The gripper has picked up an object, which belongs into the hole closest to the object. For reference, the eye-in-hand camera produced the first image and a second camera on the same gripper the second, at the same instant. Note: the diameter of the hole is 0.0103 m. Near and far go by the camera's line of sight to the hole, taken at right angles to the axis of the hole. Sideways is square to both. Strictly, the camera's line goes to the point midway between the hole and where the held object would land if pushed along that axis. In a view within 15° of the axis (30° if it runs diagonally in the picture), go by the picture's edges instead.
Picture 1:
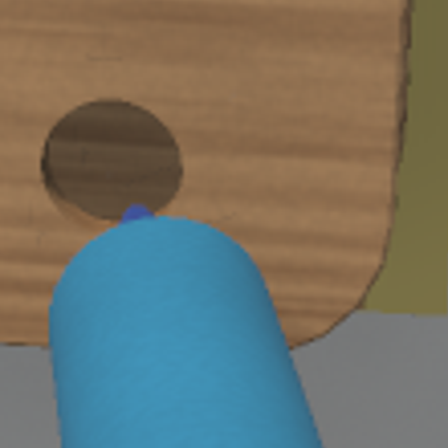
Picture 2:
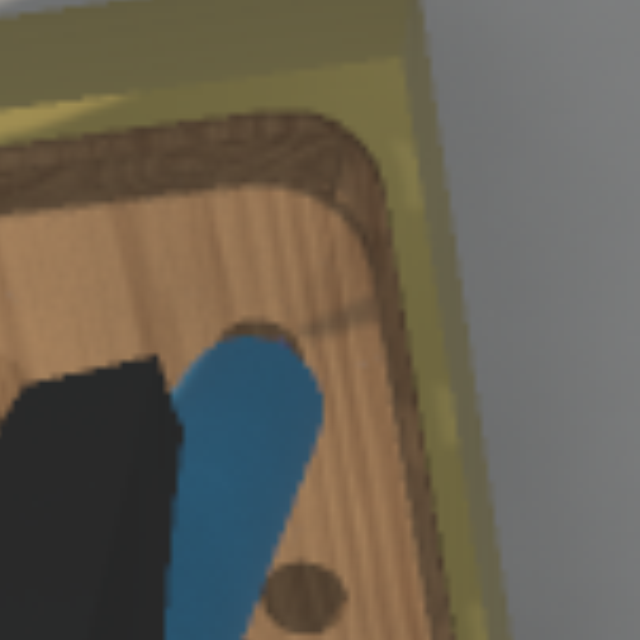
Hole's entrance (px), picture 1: (111, 168)
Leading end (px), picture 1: (136, 217)
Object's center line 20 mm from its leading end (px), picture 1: (157, 308)
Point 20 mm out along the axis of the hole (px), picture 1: (70, 251)
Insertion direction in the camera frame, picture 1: [0.00, -0.31, 0.95]
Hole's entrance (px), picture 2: (258, 361)
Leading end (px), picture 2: (281, 347)
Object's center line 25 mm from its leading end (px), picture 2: (247, 414)
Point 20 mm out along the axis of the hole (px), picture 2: (236, 448)
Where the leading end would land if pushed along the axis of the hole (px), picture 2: (282, 341)
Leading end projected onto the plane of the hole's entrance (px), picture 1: (139, 211)
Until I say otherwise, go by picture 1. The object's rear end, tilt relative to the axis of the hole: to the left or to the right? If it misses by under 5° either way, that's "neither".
Right
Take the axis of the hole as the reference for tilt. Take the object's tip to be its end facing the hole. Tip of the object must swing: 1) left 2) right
2
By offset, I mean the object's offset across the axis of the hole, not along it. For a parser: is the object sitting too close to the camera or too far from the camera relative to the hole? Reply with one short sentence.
It is too far from the camera.
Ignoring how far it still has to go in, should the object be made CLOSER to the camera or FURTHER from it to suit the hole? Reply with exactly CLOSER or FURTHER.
CLOSER
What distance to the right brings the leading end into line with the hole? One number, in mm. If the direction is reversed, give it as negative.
-3
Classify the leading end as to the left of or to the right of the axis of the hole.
Right
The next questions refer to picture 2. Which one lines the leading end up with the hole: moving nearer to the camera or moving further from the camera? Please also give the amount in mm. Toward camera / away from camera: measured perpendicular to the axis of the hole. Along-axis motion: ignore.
3 mm further
